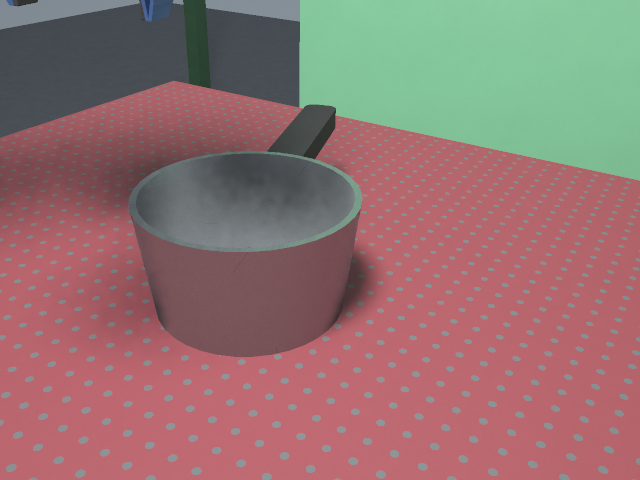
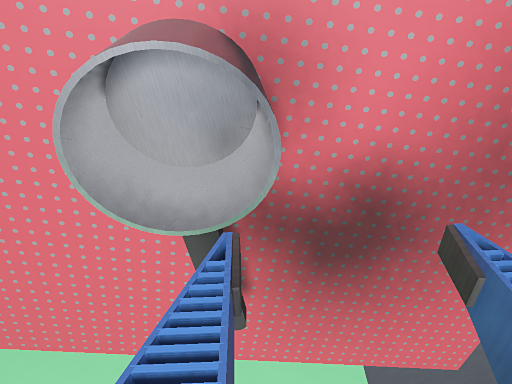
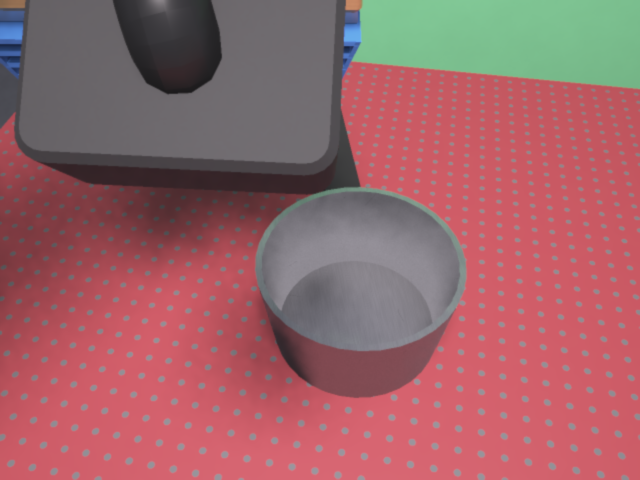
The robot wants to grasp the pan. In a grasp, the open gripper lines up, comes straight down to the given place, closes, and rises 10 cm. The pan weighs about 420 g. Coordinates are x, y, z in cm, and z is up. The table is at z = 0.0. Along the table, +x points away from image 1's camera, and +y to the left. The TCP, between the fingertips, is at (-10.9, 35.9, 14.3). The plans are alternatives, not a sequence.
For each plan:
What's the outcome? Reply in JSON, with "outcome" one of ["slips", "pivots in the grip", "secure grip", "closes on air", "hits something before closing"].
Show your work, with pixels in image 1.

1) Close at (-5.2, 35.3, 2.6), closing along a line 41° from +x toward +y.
Open fingertips: (131, 177) and (185, 214)
Their height above the table: 2.6 cm
Way in: a finger hits the pan at (178, 162).
Answer: {"outcome": "hits something before closing"}

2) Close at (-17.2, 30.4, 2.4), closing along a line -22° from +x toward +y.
Open fingertips: (165, 359) and (241, 279)
Their height above the table: 2.4 cm
Way in: clear.
The fingers overlap it by 3.7 cm from their tips.
Width at the pads: 0.6 cm
Once gripped, the pads press on it about 15° from head-on.
Weight: about 420 g
Center of mass: (254, 250), 6.0 cm horizontally from the middle of where it's gripped
The pads can hold that.
Answer: {"outcome": "secure grip"}

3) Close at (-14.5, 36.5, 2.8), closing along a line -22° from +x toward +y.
Open fingertips: (38, 310) and (129, 243)
Their height above the table: 2.8 cm
Way in: a finger hits the pan at (140, 182).
Answer: {"outcome": "hits something before closing"}

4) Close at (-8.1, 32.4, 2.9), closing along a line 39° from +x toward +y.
Open fingertips: (168, 193) and (226, 235)
Their height above the table: 2.9 cm
Way in: clear.
The fingers overlap it by 3.2 cm from their tips.
Width at the pads: 0.6 cm
Once gripped, the pads press on it about 5° from head-on.
Weight: about 420 g
Center of mass: (254, 250), 4.9 cm horizontally from the middle of where it's gripped
The pads can hold that.
Answer: {"outcome": "secure grip"}

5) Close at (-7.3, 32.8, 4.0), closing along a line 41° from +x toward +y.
Open fingertips: (160, 171) and (222, 210)
Their height above the table: 4.0 cm
Way in: clear.
The fingers overlap it by 2.1 cm from their tips.
Width at the pads: 0.6 cm
Once gripped, the pads press on it about 5° from head-on.
Weight: about 420 g
Center of mass: (254, 250), 4.9 cm horizontally from the middle of where it's gripped
The pads can hold that.
Answer: {"outcome": "secure grip"}
